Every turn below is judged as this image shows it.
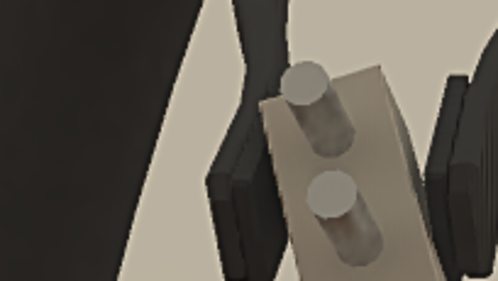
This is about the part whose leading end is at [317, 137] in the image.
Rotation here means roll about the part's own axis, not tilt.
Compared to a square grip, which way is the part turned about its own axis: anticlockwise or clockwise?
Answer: anticlockwise
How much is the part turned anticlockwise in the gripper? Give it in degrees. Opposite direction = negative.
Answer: 16
